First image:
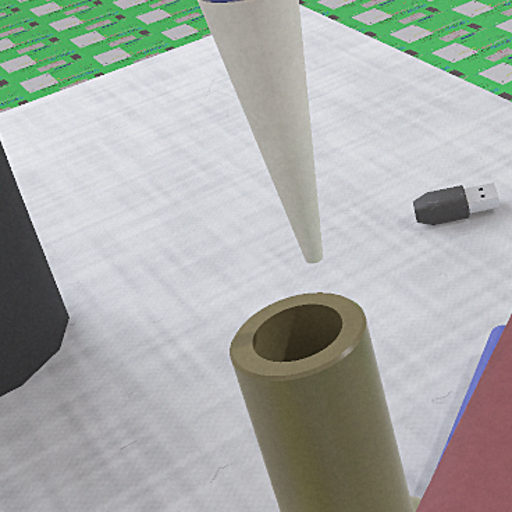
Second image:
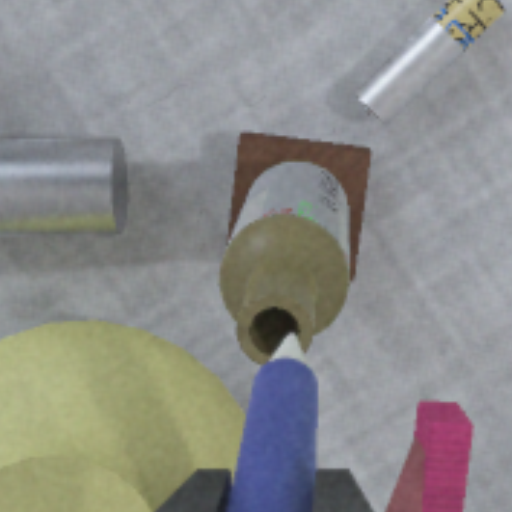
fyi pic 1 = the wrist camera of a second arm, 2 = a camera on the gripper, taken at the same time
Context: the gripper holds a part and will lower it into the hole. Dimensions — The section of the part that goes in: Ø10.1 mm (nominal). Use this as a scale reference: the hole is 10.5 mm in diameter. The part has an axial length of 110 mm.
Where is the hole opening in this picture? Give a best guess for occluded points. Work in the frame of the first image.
[297, 332]
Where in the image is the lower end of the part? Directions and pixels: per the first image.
[314, 258]
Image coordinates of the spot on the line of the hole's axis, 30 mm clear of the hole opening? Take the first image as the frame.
[231, 101]
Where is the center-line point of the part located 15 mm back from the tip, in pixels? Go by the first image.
[285, 141]
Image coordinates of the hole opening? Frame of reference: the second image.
[274, 331]
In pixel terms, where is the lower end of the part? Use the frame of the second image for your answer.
[291, 338]
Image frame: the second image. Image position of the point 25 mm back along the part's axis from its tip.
[287, 375]
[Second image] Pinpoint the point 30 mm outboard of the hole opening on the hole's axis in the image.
[266, 377]
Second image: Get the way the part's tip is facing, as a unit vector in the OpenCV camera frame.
[-0.02, -0.18, 0.98]
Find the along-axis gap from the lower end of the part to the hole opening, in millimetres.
8.8
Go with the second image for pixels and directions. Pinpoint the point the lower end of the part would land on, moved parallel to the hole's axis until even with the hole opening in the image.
[293, 326]
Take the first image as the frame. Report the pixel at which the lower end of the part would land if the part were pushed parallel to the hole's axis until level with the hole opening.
[330, 320]
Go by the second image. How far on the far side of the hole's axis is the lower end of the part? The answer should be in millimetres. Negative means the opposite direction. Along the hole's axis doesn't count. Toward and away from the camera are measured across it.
-1.7
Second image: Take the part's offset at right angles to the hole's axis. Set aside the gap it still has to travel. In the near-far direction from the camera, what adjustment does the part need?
Move it farther from the camera.
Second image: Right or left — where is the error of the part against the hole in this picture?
Right
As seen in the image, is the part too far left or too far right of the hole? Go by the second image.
Too far right
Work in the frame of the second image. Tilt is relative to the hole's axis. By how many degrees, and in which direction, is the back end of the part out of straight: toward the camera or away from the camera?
2°, toward the camera
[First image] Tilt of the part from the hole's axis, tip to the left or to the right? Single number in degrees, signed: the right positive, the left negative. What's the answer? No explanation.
-1
